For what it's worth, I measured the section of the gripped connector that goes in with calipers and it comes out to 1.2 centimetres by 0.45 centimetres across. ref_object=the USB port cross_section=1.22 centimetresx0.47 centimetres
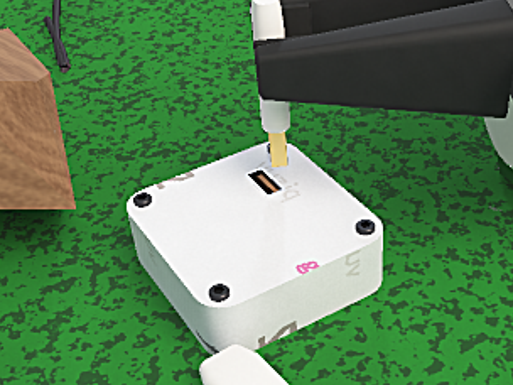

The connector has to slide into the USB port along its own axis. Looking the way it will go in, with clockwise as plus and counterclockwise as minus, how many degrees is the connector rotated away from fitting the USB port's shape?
+26.7°
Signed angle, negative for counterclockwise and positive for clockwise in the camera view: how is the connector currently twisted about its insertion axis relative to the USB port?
26.7°
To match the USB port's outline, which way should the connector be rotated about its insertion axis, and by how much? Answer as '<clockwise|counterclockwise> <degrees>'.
counterclockwise 26.7
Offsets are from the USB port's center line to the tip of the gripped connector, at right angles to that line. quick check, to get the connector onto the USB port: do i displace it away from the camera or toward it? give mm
toward the camera, 1.6 mm
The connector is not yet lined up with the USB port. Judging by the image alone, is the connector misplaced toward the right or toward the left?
Toward the right
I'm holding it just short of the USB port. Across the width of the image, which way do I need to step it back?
To the left.
